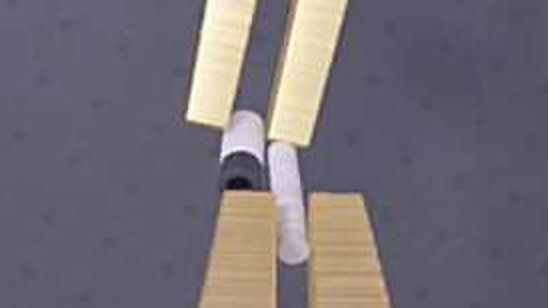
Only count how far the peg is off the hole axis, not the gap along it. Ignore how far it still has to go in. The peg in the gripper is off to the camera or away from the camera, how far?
To the camera, 8.1 mm.
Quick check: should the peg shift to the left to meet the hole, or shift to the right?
It should shift to the left.
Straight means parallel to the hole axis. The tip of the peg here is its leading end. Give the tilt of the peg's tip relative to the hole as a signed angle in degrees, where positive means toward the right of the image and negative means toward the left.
-3°
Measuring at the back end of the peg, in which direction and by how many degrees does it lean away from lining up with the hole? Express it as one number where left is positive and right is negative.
-3°
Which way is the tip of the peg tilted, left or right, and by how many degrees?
Left, 3 degrees
